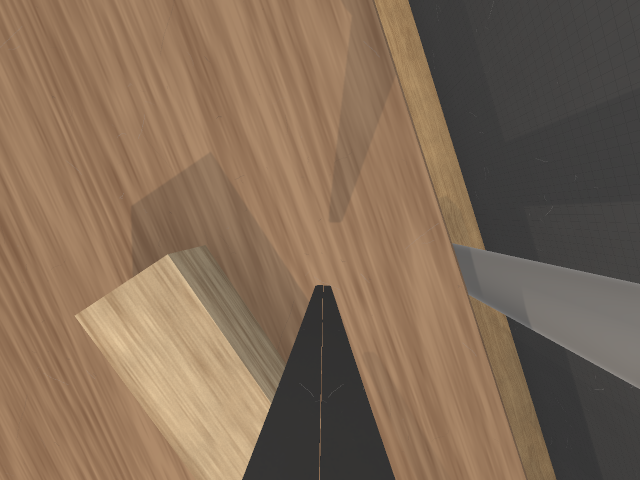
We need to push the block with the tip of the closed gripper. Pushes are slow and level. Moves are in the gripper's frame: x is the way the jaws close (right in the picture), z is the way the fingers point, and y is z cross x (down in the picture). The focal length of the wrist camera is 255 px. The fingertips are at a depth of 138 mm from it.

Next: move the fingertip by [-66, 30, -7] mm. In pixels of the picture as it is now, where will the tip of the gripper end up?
[204, 339]

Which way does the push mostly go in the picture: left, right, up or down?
left

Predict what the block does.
It slides, and turns counterclockwise by about 20° (seen from above).

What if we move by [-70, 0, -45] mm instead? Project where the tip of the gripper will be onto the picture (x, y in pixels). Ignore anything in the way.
[136, 342]

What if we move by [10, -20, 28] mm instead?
[340, 237]

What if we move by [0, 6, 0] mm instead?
[322, 297]

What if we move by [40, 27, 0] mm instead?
[392, 331]

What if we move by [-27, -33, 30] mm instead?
[280, 215]
